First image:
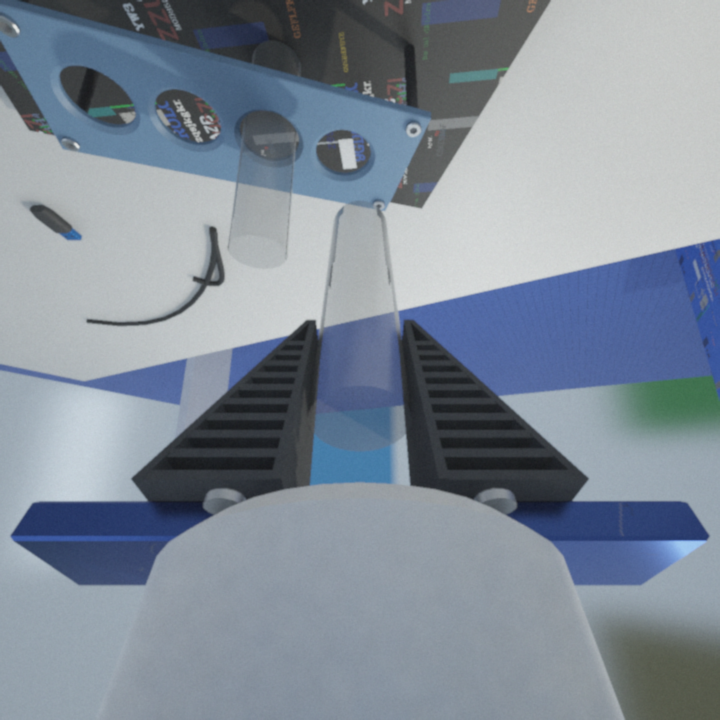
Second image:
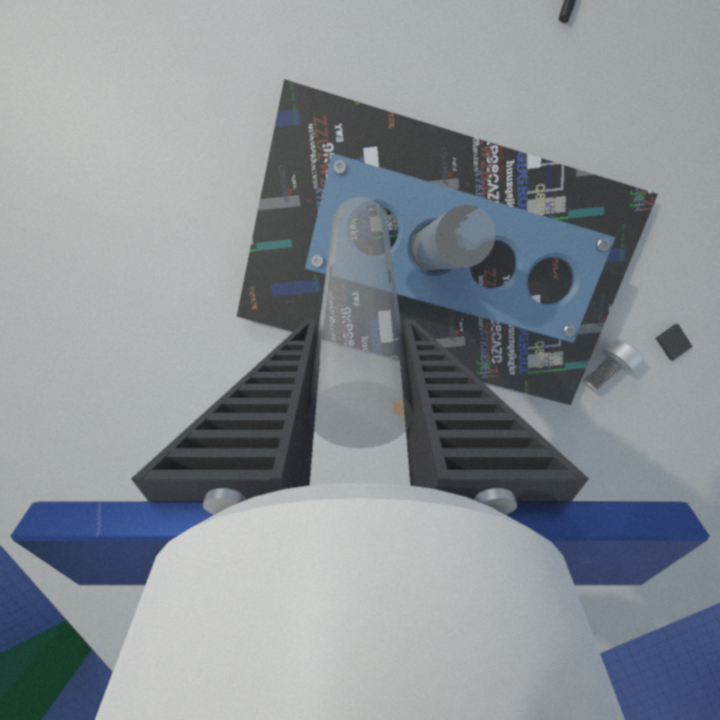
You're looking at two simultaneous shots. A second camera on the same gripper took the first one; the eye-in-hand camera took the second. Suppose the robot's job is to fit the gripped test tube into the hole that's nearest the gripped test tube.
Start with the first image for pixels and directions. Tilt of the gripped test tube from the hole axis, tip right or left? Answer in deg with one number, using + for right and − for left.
1

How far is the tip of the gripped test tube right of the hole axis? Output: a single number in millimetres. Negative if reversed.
7.7

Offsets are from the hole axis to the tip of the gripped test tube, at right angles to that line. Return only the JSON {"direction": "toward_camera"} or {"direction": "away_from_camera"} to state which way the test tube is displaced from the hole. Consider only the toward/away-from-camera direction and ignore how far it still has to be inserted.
{"direction": "toward_camera"}

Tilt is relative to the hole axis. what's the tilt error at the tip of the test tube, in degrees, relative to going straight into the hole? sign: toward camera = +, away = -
-30°

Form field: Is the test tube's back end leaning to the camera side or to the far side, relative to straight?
The back end leans 30° to the camera side.
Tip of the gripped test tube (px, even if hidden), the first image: x=359, y=227
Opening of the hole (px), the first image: x=343, y=157
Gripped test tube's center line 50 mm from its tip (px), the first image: x=359, y=291
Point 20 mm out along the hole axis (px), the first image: x=342, y=193
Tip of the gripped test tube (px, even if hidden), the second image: x=360, y=224
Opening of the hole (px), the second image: x=374, y=230
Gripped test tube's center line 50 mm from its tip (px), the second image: x=360, y=288
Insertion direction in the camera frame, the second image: [0.00, -0.22, 0.98]
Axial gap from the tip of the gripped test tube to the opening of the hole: 39.3 mm
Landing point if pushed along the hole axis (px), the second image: x=359, y=234
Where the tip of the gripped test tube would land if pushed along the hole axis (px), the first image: x=360, y=153

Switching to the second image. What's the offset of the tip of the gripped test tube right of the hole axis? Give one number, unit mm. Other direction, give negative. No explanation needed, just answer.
-7.8

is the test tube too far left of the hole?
yes
